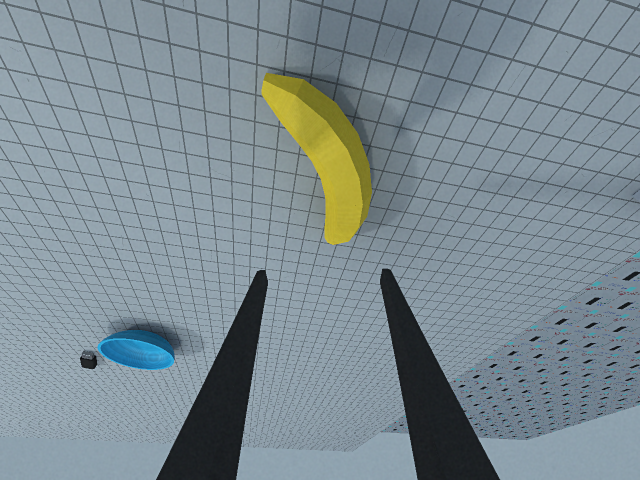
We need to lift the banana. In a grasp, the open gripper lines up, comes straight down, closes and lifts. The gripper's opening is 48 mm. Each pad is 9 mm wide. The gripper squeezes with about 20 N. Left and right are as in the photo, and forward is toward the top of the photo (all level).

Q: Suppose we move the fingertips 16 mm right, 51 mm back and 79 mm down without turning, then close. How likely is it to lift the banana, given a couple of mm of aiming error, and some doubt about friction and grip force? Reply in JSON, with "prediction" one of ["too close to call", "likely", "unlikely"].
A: {"prediction": "too close to call"}

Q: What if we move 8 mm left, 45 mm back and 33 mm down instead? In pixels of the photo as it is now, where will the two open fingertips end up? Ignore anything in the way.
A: [271, 282] and [347, 282]

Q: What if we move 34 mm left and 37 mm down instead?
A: [214, 222] and [304, 221]

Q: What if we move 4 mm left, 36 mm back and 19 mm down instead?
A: [273, 291] and [357, 290]

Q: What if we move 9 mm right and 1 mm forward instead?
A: [286, 273] and [402, 272]
